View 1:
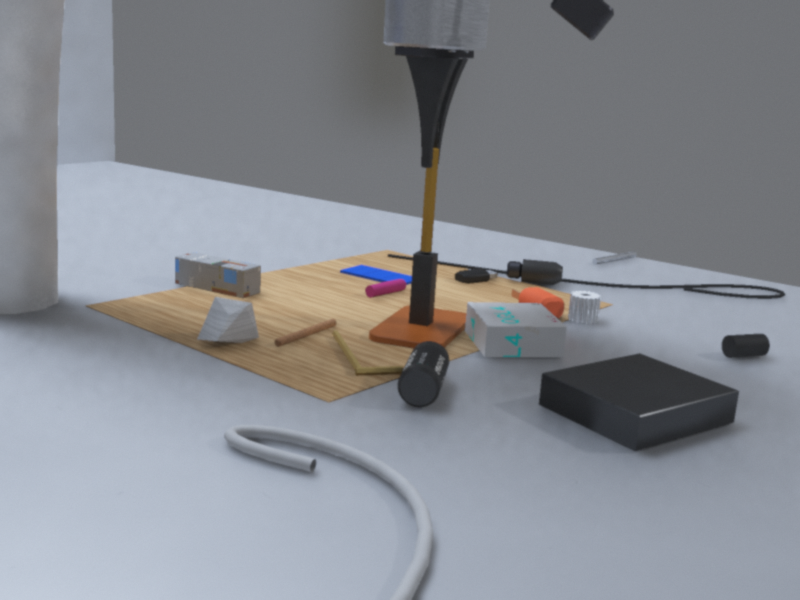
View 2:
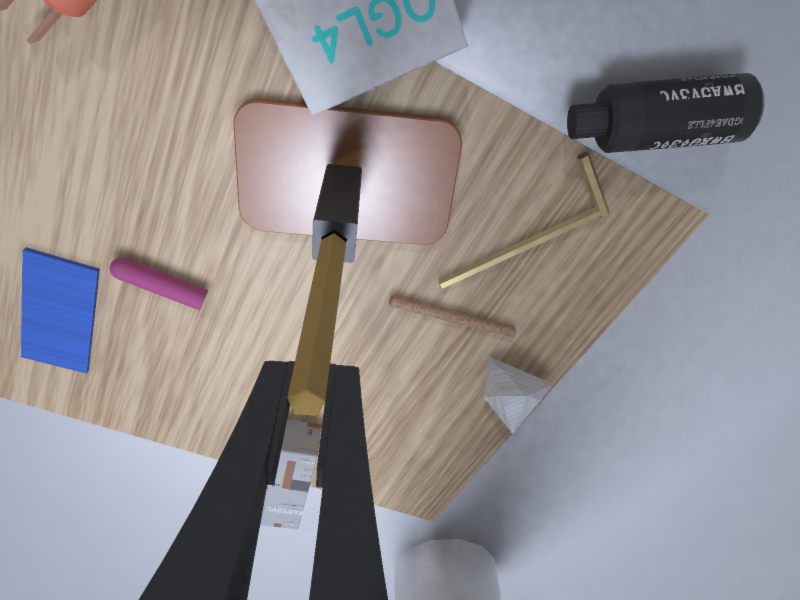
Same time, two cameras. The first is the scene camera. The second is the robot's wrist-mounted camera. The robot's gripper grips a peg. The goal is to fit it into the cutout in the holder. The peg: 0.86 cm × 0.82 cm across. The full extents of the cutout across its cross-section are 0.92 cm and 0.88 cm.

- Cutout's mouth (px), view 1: (425, 253)
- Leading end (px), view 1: (425, 251)
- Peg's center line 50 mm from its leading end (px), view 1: (430, 183)
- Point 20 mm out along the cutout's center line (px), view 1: (427, 227)
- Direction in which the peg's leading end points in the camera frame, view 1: [-0.06, 0.96, 0.25]
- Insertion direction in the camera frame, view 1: [-0.06, 0.96, 0.26]
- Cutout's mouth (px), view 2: (334, 242)
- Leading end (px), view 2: (333, 244)
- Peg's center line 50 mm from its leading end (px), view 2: (318, 334)
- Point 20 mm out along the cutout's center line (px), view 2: (329, 272)
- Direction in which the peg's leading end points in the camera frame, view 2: [-0.02, -0.56, 0.83]
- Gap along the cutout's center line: 2.0 mm
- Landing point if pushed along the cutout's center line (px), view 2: (334, 242)
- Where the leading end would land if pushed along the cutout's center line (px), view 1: (425, 253)
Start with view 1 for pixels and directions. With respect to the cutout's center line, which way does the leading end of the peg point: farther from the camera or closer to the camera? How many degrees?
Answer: Closer, 0.4 degrees
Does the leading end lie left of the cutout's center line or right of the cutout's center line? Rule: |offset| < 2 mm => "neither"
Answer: neither
